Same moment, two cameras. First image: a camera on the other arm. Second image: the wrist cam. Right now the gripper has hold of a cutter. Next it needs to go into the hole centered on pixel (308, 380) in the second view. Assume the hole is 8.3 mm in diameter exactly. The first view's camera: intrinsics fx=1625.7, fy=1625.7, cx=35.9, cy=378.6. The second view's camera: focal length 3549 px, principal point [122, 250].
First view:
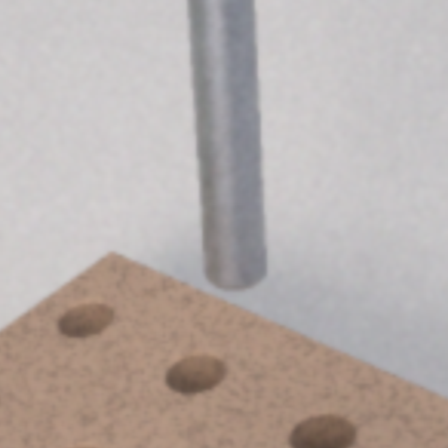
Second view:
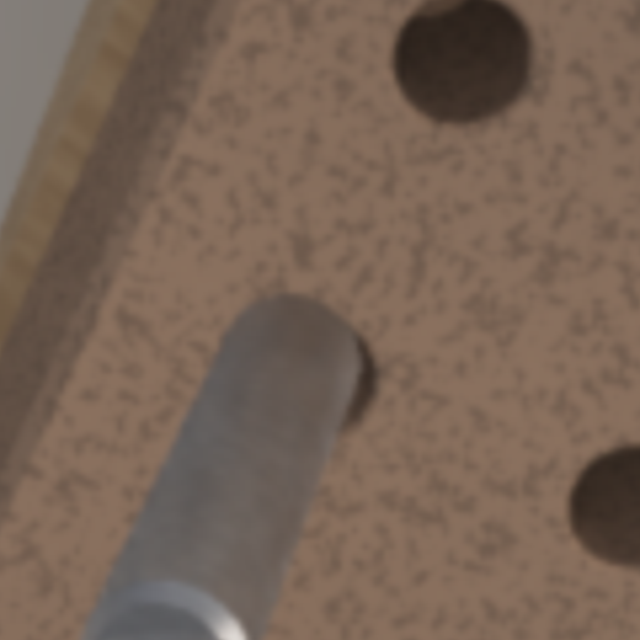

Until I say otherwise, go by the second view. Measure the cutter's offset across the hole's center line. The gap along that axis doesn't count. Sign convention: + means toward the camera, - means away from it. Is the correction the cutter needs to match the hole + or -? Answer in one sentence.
The correction is -.

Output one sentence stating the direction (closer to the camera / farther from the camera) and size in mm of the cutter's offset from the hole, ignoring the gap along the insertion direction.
The cutter is 7.8 mm closer to the camera.

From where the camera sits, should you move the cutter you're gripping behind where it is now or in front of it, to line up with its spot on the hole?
Behind

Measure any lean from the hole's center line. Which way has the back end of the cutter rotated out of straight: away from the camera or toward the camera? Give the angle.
Toward the camera, 4°

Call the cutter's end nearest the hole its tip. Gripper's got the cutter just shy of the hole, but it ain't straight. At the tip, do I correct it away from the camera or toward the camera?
Toward

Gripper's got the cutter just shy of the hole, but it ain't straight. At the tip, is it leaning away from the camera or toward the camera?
Away

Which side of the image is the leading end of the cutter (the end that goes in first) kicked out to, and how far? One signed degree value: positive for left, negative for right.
-11°

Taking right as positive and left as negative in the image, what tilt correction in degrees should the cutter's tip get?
-11°

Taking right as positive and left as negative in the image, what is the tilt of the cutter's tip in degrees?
11°

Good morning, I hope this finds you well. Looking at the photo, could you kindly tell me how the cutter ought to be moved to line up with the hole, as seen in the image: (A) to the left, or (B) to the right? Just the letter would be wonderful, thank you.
B

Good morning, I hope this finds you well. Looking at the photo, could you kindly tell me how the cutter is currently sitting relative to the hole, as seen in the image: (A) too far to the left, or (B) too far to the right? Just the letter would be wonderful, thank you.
A
